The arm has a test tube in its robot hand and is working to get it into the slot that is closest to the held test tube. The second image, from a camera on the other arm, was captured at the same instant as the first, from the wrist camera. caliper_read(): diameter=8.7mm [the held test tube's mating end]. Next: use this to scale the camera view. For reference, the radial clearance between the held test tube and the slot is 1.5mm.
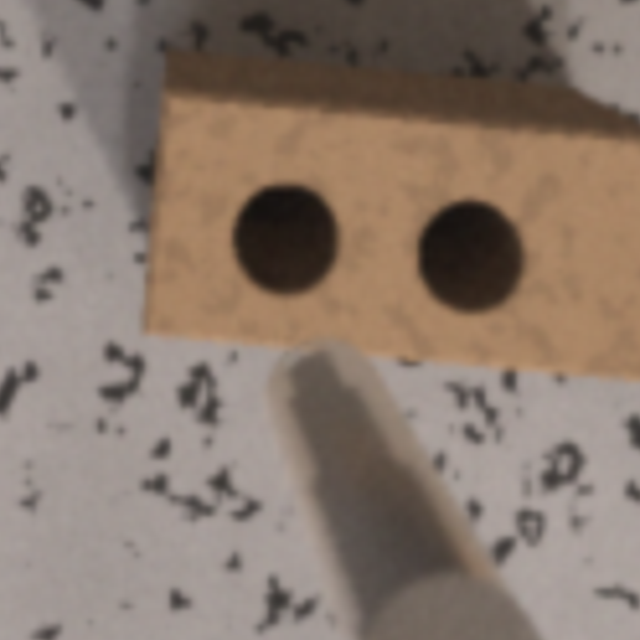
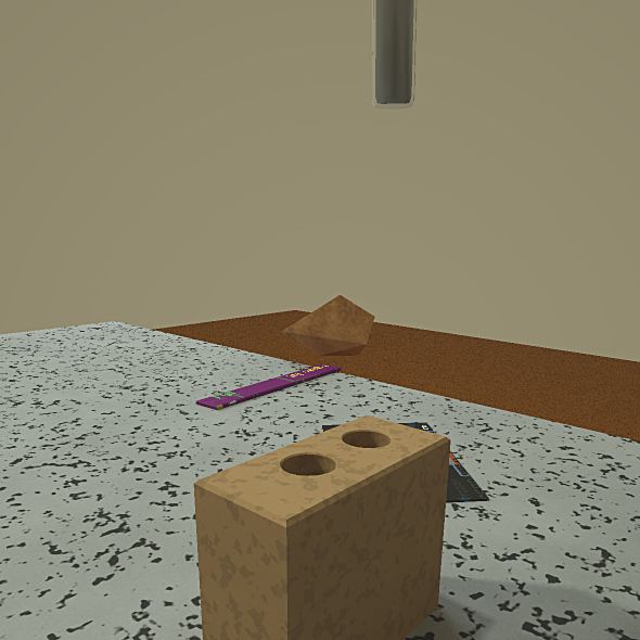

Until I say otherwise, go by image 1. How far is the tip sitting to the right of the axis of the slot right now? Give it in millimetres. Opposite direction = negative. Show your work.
Tip at [322, 399], slot at [286, 238]
Gap along the axis ≈ 72.4 mm
Pushed straight in, it lands at [270, 212]
Its miss has a component of 15.6 px to the left
Scale that way ≈ 9.1 px/mm
Offset = 15.6 / 9.1 = 1.7 mm
Answer: -1.7
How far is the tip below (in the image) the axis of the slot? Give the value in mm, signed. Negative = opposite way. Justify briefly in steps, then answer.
Tip at [322, 399], slot at [286, 238]
Gap along the axis ≈ 72.4 mm
Pushed straight in, it lands at [270, 212]
Its miss has a component of 25.7 px toward the top of the picture
Scale that way ≈ 9.56 px/mm
Offset = 25.7 / 9.56 = 2.7 mm
Answer: -2.7
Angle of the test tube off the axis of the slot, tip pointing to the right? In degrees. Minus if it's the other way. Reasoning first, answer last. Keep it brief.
Tip at [322, 399]
30 mm back along its center line: [396, 555]
If it were straight, that would be at [366, 555]
The difference has a component of 29.6 px to the right
At about 18.34 px/mm, that's 29.6 / 18.34 = 1.6 mm
Its tail end leans asin(1.6 / 30) = 3° that way, so its tip points to the left
Answer: -3
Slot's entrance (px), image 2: [366, 438]
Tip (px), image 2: [393, 106]
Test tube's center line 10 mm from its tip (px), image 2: [394, 50]
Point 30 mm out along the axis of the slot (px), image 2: [370, 313]
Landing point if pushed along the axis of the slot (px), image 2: [380, 438]
